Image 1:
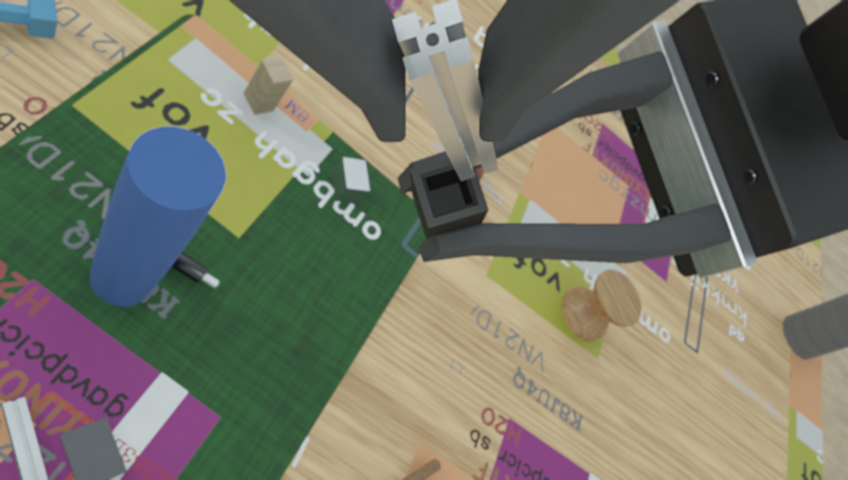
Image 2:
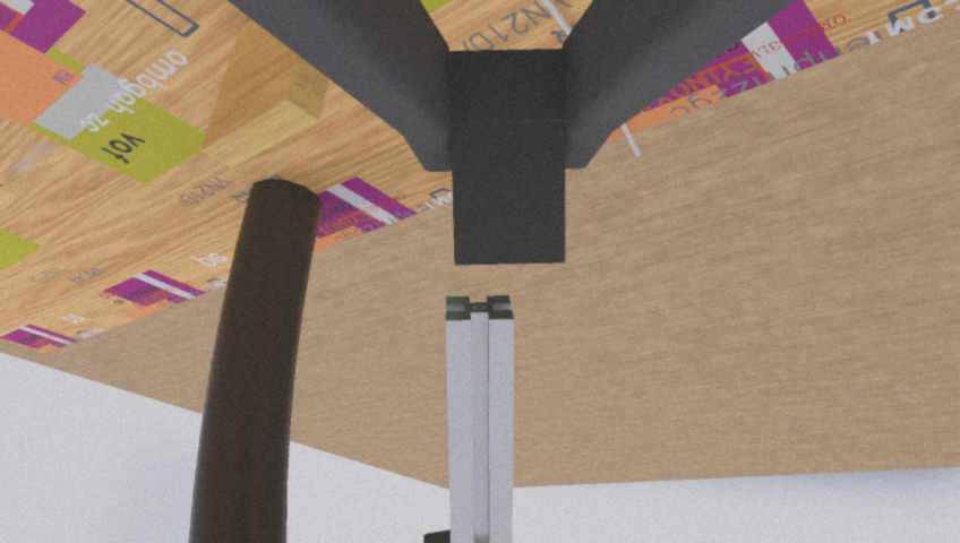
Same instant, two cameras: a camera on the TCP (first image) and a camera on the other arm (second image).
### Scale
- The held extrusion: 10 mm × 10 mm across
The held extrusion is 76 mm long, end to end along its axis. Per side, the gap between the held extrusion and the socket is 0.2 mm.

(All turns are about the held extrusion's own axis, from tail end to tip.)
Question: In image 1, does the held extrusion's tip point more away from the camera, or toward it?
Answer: away
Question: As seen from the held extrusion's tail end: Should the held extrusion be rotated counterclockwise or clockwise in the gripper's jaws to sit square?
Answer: clockwise
